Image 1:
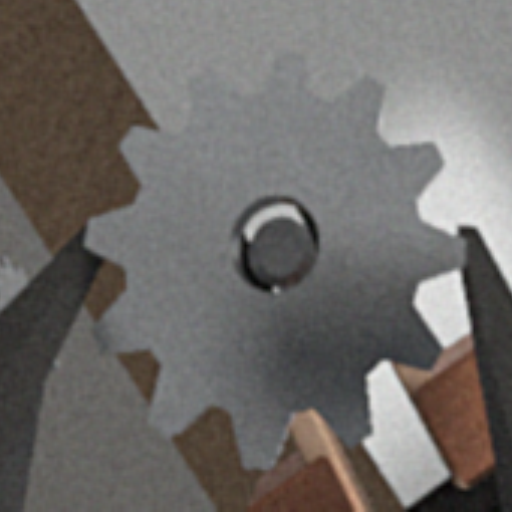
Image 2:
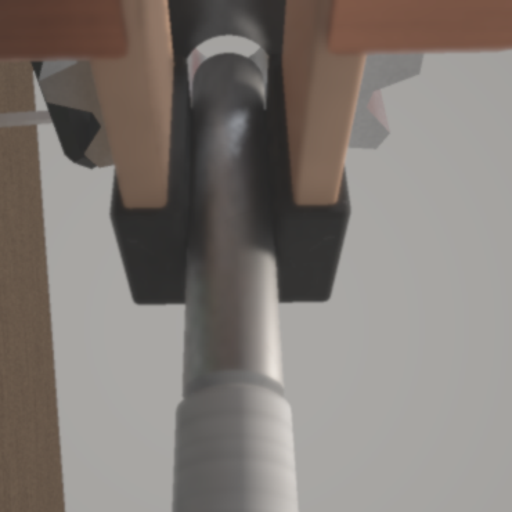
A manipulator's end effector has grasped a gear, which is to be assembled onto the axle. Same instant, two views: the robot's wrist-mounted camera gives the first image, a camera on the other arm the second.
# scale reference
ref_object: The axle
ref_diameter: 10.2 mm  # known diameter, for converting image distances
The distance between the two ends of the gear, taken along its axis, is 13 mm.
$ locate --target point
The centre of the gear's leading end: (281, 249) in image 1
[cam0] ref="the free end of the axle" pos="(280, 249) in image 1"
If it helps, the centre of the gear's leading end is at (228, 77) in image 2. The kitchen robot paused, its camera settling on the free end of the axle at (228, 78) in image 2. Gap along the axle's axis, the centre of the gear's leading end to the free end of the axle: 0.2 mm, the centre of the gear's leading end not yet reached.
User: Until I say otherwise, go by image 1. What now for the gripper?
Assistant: It's lined up and straight, so guide it straight on.
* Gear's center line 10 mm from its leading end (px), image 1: (276, 244)
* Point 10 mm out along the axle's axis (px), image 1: (275, 244)
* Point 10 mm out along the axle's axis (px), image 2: (227, 38)
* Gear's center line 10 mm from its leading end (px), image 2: (228, 36)
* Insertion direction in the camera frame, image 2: [0.01, 0.84, -0.54]
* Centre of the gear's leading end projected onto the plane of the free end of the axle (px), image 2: (228, 78)
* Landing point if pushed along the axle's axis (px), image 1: (281, 249)
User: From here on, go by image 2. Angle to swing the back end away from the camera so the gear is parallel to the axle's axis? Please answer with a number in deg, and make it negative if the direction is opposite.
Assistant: 0
